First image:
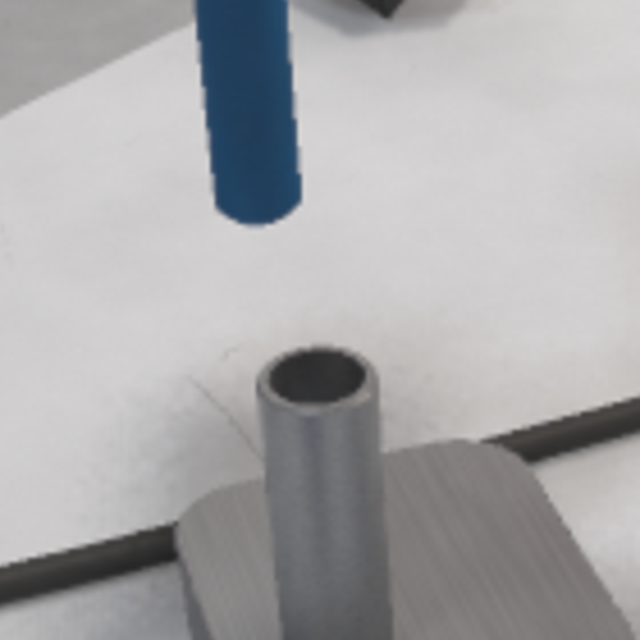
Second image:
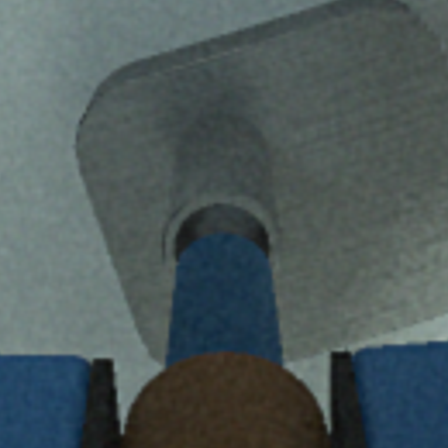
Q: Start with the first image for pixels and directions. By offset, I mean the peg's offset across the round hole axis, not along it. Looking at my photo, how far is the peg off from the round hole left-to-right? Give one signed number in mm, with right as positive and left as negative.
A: -5.0 mm

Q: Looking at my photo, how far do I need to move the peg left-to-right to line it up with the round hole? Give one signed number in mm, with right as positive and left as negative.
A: +5.0 mm

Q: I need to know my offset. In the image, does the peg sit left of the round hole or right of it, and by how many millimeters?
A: Left of it, 5.0 mm
